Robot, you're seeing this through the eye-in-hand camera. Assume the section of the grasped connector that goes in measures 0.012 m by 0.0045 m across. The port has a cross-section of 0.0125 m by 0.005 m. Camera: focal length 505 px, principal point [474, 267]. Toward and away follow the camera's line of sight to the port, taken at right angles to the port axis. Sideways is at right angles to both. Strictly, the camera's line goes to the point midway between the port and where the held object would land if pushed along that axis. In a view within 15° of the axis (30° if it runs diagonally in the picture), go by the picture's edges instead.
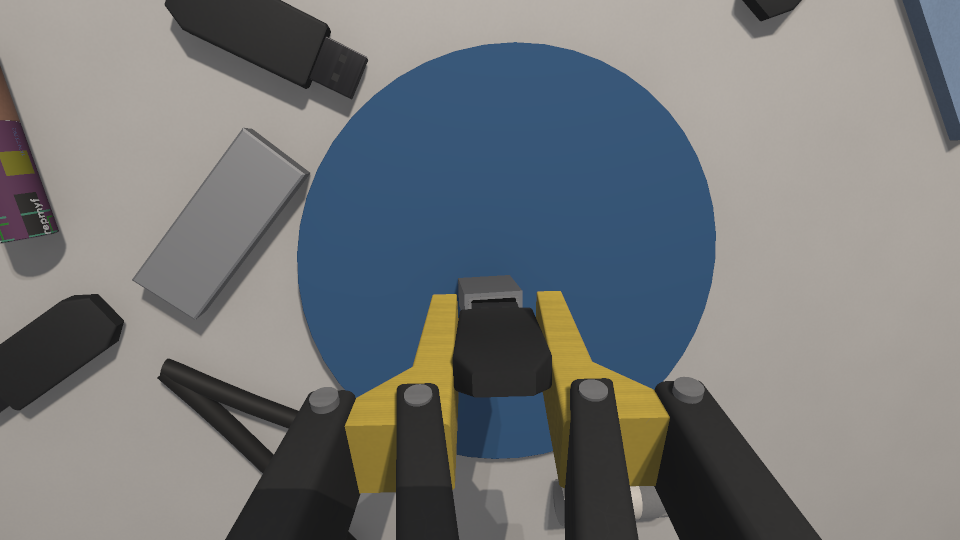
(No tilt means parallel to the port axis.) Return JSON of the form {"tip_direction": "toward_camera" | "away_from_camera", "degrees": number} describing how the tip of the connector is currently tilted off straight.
{"tip_direction": "away_from_camera", "degrees": 7.1}

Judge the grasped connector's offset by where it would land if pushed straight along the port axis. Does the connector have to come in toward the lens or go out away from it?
out

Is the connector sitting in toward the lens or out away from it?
in

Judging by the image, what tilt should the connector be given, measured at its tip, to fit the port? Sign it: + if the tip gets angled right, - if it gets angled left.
-5.1°

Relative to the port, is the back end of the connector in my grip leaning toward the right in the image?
No
